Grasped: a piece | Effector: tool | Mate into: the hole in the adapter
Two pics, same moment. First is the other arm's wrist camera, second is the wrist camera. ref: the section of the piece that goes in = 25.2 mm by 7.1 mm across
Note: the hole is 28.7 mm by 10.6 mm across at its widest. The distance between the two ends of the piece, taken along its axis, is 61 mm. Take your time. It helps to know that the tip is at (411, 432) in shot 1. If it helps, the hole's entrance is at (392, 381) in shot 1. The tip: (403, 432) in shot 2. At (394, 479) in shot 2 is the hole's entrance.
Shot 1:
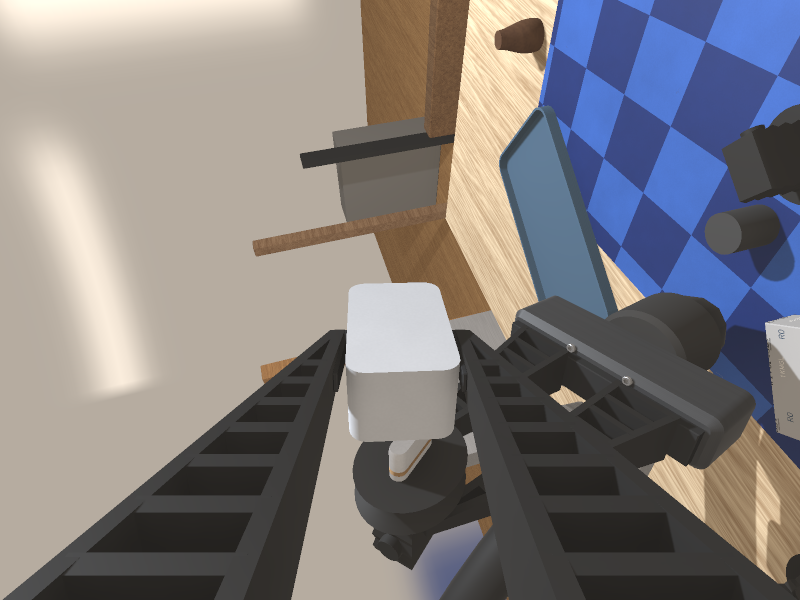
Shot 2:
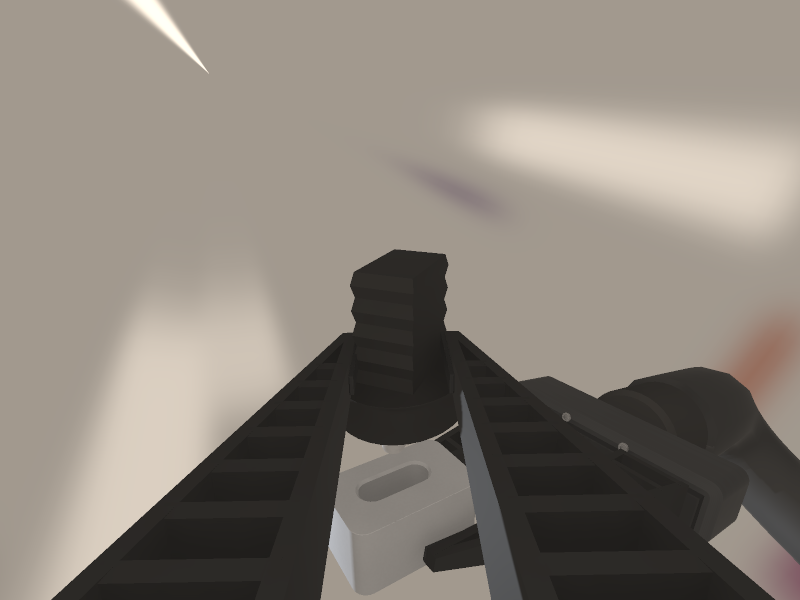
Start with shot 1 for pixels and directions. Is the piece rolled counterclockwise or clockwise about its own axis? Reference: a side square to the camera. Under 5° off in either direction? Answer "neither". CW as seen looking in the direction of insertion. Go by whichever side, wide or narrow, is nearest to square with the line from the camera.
counterclockwise

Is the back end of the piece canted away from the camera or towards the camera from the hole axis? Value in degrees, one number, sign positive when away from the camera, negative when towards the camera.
0

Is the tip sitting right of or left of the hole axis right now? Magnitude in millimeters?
right, 7.0 mm

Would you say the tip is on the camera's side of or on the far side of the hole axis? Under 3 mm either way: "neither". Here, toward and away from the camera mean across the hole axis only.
neither

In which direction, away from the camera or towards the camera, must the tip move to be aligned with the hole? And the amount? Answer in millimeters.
towards, 0.5 mm

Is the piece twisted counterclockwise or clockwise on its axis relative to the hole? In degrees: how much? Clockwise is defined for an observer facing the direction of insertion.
counterclockwise, 36°

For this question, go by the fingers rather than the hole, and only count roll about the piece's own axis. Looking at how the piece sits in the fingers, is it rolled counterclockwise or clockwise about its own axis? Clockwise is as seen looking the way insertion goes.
clockwise

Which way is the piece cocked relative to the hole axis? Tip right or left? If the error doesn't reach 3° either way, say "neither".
neither
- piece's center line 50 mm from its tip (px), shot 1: (411, 517)
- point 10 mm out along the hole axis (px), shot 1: (392, 403)
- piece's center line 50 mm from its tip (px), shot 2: (402, 295)
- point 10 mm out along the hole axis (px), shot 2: (393, 457)
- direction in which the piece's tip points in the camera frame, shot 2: [0.01, 0.94, 0.34]
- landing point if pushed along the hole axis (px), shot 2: (404, 491)
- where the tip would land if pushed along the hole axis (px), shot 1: (412, 381)

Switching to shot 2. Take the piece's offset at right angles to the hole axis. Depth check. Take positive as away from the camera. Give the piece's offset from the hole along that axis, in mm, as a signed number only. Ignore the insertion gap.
-6.0

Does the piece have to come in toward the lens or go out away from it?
out
